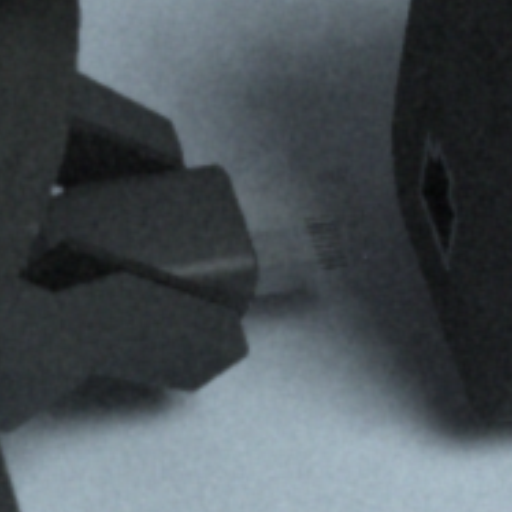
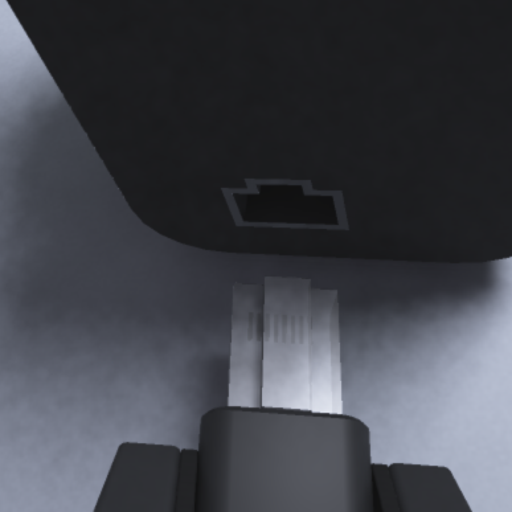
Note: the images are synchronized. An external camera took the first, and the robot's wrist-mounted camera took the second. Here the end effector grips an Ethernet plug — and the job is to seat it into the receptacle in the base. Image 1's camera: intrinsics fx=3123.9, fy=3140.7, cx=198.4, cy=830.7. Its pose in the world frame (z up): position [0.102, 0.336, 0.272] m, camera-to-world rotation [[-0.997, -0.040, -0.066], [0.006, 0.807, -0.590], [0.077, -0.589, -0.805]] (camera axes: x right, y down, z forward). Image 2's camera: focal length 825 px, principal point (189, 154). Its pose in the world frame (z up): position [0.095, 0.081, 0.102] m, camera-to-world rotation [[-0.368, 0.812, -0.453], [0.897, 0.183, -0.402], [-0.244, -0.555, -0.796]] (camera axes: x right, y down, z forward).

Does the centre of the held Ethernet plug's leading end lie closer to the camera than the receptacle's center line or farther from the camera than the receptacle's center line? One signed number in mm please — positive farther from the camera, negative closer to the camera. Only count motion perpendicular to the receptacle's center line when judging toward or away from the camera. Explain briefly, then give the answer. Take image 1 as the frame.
Image 1: leading end at (349, 223), receptacle at (437, 202)
Image 2: leading end at (283, 298), receptacle at (286, 208)
Let g be the gap along the axis, d the offset away from image 1's camera, and s the offset downward in image 1
s ≈ 1.5 mm
In image 1 it looks 10.7 mm out along the axis: 0.96 g + 0.28 d = 10.7
In image 2 it looks 1.0 mm across the axis (right is positive): -0.56 d + 0.83 s = 1.0
Solving: g = 11.0 mm, d = 0.4 mm
So: +0.4
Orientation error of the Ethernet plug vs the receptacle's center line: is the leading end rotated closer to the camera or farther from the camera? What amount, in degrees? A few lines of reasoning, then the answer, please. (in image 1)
If it were straight, the Ethernet plug would be seen about 75° from end-on
It's seen about 69° from end-on
Its back end leans 75 - 69 = 6° closer to the camera, so its leading end points farther from the camera
So: farther, 6 degrees
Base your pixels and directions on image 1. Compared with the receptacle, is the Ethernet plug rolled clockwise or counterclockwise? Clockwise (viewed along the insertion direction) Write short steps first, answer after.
Across its leading end, its midline runs from (335, 183) to (364, 264)
Matched to the receptacle, that would run from (333, 191) to (366, 256)
So it's rolled about 14° clockwise
So: clockwise
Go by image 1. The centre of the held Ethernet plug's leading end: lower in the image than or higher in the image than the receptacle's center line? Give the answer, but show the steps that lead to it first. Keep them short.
Leading end at (349, 223), receptacle at (437, 202)
Gap along the axis ≈ 11.0 mm
Pushed straight in, it lands at (437, 215)
Its miss has a component of 12.8 px down in the image
Scale that way ≈ 8.47 px/mm
Offset = 12.8 / 8.47 = 1.5 mm
So: lower
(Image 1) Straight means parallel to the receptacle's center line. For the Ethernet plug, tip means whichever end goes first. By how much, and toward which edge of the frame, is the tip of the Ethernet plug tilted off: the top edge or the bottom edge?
3° toward the top edge
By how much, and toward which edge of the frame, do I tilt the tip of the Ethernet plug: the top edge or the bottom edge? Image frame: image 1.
3° toward the bottom edge
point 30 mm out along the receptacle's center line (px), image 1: (195, 225)
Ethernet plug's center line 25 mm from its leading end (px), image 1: (153, 253)
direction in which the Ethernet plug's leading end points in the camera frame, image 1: [0.94, -0.19, 0.28]
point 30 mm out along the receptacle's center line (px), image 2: (253, 463)
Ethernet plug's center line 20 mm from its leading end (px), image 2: (281, 477)
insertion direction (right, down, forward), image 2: [0.17, -0.83, 0.53]
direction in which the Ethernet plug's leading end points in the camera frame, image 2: [0.08, -0.81, 0.59]
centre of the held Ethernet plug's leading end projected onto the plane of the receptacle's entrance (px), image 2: (293, 215)
